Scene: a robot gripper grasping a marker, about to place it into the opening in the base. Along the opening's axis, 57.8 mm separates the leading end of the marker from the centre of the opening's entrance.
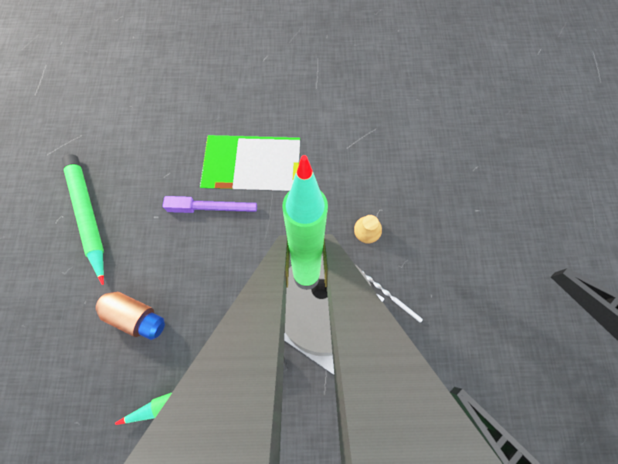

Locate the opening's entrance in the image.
(321, 288)

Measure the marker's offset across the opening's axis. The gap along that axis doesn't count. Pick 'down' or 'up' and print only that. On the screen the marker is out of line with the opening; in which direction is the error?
down

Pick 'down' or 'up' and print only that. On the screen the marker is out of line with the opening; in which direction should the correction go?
up

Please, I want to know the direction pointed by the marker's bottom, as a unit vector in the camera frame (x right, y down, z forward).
[0.00, 0.33, 0.94]

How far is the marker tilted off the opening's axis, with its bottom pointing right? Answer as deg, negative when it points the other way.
-1

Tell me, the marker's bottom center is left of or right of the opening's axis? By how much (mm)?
8.9 mm left

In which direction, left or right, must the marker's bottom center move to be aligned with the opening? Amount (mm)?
8.9 mm right

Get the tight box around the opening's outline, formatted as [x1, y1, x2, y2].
[311, 278, 331, 299]

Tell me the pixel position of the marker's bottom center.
(306, 277)

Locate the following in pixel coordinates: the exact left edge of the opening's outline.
(311, 288)

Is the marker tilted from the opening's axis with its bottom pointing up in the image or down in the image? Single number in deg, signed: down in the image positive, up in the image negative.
-1

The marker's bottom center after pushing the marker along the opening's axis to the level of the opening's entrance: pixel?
(308, 298)

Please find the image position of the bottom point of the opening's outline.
(321, 299)

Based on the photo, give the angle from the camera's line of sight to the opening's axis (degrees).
12

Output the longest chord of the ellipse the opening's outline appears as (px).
21

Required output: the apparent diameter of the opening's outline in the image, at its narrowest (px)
21

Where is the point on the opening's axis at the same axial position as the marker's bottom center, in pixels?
(323, 266)
